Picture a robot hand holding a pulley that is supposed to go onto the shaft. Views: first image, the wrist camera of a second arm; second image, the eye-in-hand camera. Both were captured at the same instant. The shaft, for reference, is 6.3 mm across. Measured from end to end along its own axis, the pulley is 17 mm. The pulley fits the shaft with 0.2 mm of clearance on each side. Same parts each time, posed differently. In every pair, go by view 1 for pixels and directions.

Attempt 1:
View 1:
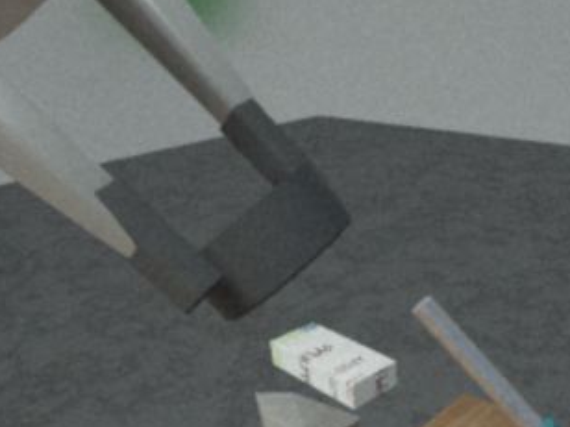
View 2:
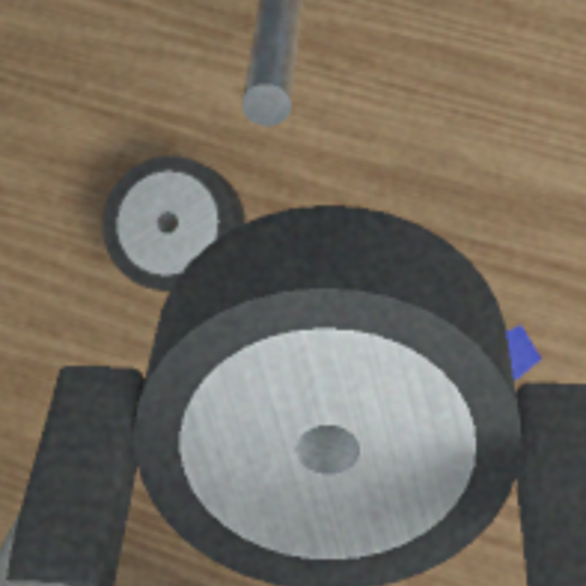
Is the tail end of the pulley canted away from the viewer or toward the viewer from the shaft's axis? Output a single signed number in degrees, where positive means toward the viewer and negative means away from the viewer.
4

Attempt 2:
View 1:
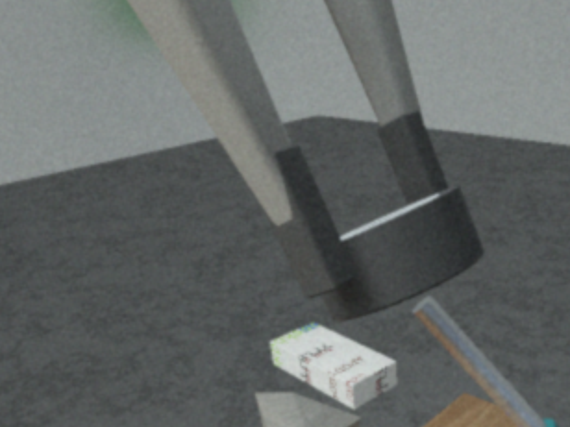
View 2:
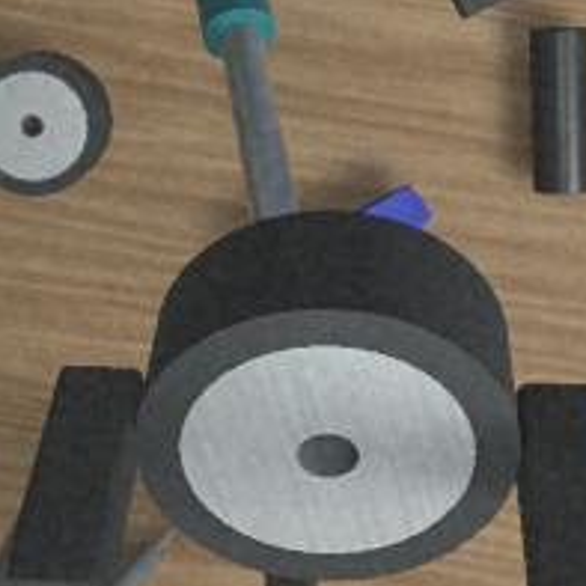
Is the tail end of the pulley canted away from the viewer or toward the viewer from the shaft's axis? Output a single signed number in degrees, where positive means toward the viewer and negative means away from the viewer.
-1
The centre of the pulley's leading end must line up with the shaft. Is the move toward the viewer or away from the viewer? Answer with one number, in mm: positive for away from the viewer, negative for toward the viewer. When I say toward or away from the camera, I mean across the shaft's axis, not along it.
4
